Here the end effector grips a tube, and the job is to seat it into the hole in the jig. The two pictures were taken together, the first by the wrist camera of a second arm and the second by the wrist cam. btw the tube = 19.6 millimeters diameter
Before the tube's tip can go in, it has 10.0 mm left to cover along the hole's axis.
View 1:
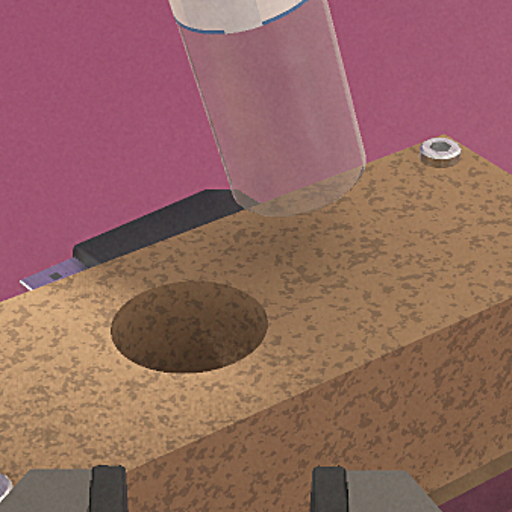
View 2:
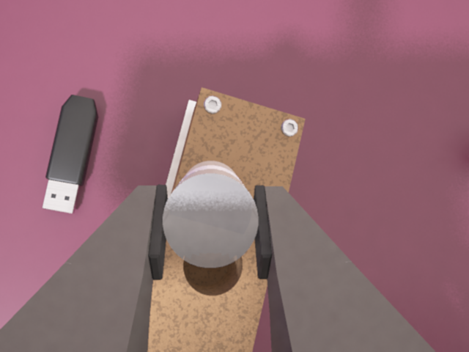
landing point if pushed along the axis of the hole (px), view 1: (301, 238)
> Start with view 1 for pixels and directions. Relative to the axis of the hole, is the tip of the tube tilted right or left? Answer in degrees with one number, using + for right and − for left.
13
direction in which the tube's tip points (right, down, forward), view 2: [-0.05, -0.08, 1.00]
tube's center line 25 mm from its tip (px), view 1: (255, 22)
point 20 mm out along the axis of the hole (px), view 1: (179, 197)
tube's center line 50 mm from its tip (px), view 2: (210, 214)
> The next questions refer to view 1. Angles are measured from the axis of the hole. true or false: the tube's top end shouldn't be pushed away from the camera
false
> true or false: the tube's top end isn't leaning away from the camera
true
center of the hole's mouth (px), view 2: (213, 265)
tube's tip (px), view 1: (300, 179)
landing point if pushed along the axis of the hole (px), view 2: (207, 191)
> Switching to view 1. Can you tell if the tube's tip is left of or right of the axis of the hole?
right
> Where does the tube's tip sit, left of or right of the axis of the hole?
right
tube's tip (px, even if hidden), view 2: (210, 189)
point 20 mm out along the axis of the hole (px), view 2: (222, 270)
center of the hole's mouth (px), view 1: (189, 325)
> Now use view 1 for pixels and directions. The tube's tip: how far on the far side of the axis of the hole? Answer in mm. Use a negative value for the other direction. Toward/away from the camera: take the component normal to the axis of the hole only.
20.4
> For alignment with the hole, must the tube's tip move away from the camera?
no
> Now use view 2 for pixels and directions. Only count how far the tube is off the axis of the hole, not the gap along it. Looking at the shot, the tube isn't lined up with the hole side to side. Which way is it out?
Left
